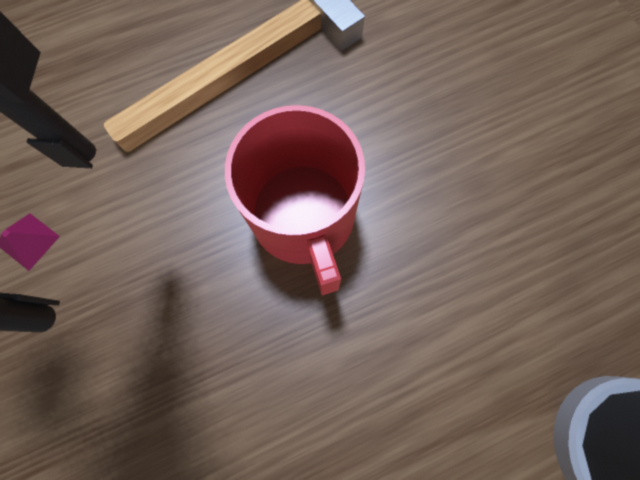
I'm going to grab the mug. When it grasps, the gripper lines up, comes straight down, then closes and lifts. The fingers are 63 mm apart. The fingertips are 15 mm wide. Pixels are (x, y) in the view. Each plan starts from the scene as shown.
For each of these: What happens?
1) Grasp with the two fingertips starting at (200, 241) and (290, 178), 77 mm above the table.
It's held firmly, and lifts cleanly.
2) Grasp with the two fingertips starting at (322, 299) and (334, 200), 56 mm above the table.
It's held firmly, and lifts cleanly.
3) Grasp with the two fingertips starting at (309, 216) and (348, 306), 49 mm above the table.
It's held firmly, and lifts cleanly.
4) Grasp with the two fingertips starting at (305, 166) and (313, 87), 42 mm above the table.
It's held firmly, and lifts cleanly.
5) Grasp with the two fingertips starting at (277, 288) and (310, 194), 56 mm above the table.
It's held firmly, and lifts cleanly.
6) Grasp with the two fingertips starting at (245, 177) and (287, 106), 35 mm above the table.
A finger hits the mug on the way in.
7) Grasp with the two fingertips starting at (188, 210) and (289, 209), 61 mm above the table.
It's held firmly, and lifts cleanly.
